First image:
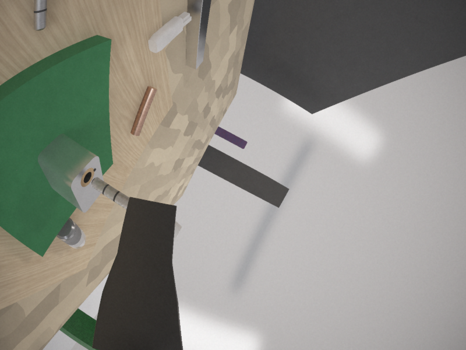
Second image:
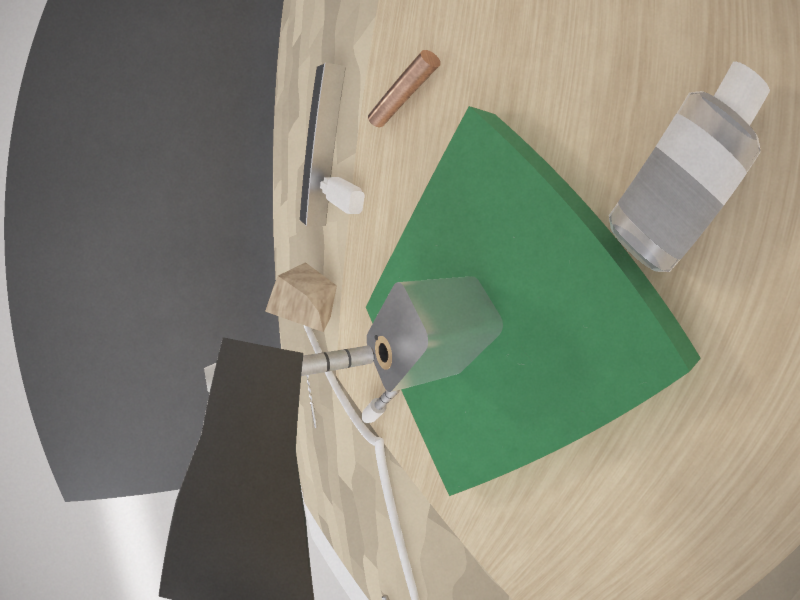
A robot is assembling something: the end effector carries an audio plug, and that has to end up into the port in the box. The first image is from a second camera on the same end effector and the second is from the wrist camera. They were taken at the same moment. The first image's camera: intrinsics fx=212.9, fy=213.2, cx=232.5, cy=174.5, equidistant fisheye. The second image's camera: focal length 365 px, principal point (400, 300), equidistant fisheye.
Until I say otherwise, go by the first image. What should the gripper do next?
It's lined up and straight, so guide it straight in.
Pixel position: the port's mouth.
(87, 177)
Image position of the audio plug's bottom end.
(93, 181)
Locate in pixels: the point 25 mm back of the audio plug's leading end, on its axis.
(129, 204)
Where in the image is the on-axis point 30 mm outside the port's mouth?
(129, 204)
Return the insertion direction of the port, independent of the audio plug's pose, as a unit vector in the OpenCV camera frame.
[-0.88, -0.47, -0.08]
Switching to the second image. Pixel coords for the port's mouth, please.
(383, 352)
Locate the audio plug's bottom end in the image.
(371, 354)
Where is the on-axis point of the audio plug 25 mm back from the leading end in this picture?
(301, 365)
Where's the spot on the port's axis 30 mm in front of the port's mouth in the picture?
(300, 367)
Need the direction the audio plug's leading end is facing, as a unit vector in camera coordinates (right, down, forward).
[0.84, -0.09, 0.53]
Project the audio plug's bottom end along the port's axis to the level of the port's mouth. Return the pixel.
(383, 351)
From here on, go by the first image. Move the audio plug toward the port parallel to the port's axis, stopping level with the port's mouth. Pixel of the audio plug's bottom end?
(87, 177)
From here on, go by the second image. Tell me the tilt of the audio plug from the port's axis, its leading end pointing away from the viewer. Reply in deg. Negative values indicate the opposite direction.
1
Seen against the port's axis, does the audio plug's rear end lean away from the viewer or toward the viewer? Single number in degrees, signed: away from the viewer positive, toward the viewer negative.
-1
